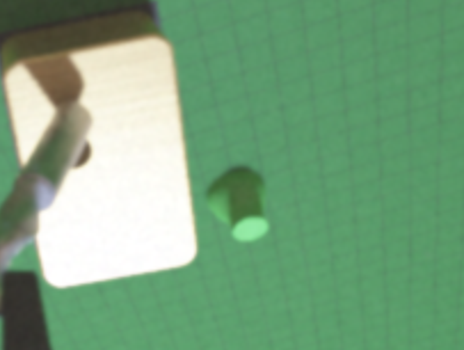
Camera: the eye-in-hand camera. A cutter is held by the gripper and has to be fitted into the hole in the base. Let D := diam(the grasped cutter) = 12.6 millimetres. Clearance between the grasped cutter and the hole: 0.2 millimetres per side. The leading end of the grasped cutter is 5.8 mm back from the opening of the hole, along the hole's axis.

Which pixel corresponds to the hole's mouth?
(73, 152)
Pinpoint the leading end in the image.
(74, 117)
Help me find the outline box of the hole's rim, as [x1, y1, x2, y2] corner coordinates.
[53, 133, 93, 170]
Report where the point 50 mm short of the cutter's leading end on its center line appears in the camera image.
(27, 206)
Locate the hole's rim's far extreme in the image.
(77, 169)
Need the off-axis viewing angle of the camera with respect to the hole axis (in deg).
23.6°
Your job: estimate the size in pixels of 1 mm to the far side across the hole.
2.8
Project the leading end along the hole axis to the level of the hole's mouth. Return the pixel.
(72, 111)
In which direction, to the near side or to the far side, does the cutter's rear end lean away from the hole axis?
Far side
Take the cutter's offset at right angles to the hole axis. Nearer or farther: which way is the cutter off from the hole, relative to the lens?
Nearer
